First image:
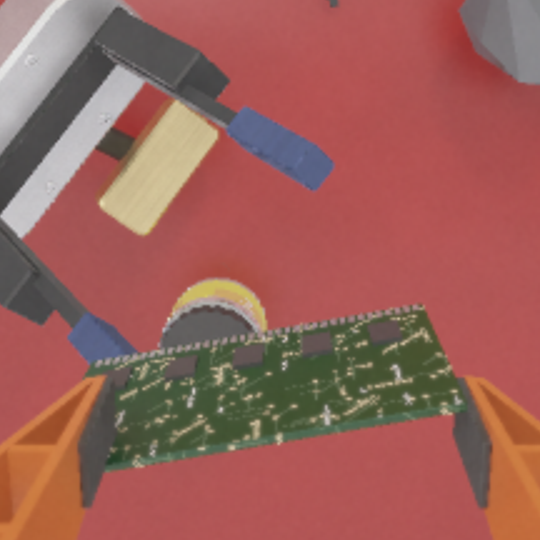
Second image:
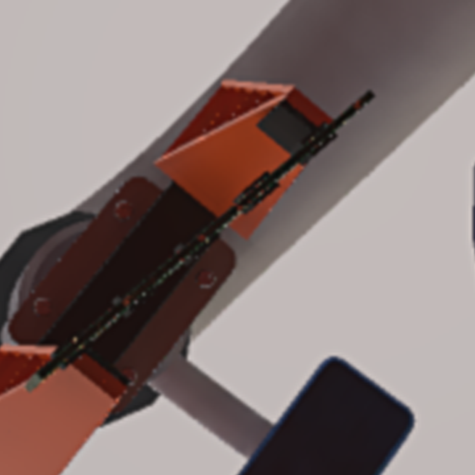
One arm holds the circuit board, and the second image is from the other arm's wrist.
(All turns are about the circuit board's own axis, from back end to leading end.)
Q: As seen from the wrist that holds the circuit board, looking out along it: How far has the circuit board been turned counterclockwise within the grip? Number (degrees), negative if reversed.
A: 11
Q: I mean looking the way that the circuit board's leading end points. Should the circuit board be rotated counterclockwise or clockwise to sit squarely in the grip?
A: clockwise
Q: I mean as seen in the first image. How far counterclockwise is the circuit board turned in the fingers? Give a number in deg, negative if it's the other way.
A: 11
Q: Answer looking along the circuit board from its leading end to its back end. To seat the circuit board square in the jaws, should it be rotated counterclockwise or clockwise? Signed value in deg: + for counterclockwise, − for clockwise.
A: 11
